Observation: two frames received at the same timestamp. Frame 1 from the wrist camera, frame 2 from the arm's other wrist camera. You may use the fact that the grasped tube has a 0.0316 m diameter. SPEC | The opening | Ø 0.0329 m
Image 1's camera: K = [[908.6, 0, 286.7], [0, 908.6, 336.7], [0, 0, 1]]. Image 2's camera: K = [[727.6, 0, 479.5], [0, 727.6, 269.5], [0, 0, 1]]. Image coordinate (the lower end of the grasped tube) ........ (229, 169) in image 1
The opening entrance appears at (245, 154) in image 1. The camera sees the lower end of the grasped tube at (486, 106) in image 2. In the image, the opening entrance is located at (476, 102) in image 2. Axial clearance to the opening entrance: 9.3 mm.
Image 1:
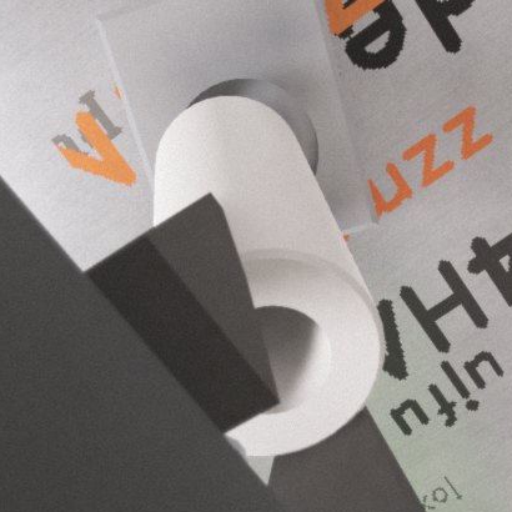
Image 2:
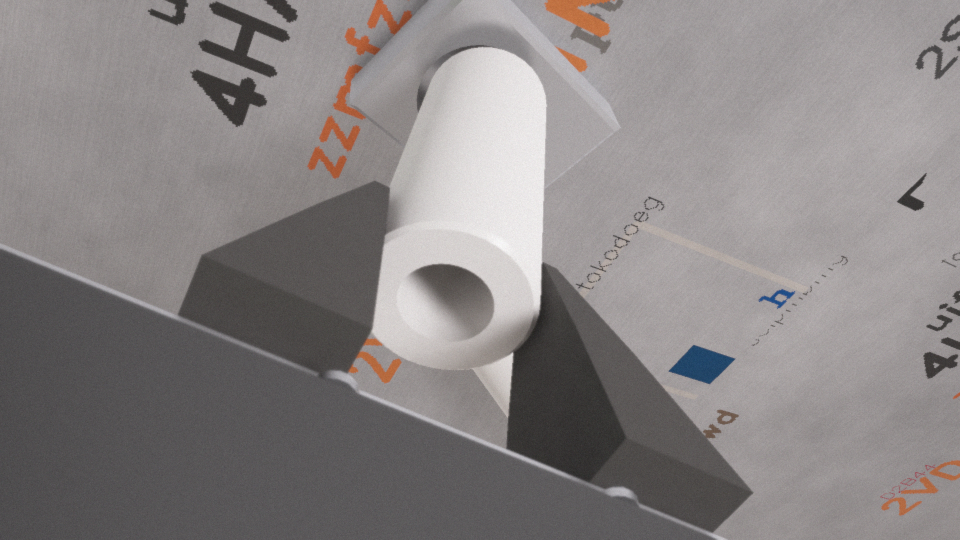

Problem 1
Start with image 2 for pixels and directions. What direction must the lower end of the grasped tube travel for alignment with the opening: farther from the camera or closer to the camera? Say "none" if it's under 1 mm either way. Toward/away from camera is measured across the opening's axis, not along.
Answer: Farther

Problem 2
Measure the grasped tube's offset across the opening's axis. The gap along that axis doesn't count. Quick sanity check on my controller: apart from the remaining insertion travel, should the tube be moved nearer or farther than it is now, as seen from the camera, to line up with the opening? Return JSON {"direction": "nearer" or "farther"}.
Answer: {"direction": "farther"}

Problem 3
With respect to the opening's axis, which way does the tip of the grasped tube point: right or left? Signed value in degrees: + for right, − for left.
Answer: 9

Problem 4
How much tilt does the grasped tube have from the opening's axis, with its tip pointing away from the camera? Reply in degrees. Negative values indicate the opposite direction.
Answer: 7
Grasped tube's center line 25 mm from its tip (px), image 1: (237, 209)
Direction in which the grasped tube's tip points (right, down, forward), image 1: [-0.12, -0.46, 0.88]
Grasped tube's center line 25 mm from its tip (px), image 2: (477, 148)
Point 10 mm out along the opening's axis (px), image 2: (479, 120)
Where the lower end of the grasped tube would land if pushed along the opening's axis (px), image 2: (482, 90)
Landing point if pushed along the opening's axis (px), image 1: (231, 164)

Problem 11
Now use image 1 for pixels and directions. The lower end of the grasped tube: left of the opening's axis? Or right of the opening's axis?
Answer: Left

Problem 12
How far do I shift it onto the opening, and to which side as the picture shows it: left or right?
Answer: 3.1 mm to the right
